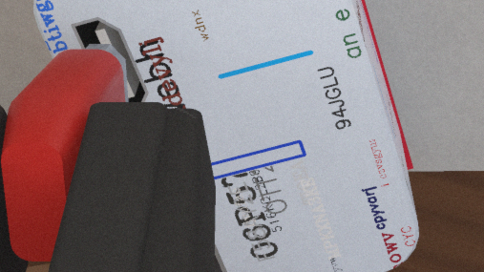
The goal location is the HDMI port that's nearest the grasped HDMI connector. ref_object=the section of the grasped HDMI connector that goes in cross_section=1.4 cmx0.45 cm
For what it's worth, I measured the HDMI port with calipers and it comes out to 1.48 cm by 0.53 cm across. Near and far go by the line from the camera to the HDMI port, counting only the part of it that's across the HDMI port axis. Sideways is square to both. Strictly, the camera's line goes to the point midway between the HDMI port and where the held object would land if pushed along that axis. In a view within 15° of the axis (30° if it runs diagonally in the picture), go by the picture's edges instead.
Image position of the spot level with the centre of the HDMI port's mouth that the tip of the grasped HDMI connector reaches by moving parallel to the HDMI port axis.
[119, 71]
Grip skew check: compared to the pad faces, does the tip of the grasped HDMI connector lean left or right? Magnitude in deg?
0 degrees
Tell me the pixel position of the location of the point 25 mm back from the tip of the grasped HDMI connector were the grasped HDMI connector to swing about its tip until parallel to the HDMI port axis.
[63, 218]
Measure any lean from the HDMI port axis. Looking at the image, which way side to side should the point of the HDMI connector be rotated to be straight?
Left
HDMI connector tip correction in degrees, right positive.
-6
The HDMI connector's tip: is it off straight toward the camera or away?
Away, by 7°.
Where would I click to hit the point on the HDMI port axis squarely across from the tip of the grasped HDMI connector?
[105, 89]
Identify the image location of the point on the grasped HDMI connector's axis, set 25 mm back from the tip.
[48, 185]
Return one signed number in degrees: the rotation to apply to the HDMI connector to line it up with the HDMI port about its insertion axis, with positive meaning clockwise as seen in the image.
-16
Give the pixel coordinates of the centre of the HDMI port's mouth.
[114, 67]
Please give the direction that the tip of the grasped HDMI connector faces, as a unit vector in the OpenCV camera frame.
[0.00, -0.27, 0.96]
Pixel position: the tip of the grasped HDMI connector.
[111, 93]
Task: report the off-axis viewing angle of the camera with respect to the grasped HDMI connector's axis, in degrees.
26 degrees
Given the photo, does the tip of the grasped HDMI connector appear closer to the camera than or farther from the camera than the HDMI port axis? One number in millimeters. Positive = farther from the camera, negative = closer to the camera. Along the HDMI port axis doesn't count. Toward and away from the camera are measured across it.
0
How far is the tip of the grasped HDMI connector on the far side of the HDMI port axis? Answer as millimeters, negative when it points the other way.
0
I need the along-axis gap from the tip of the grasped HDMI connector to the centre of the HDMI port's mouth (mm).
6 mm
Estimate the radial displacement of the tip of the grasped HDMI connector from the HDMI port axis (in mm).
1 mm
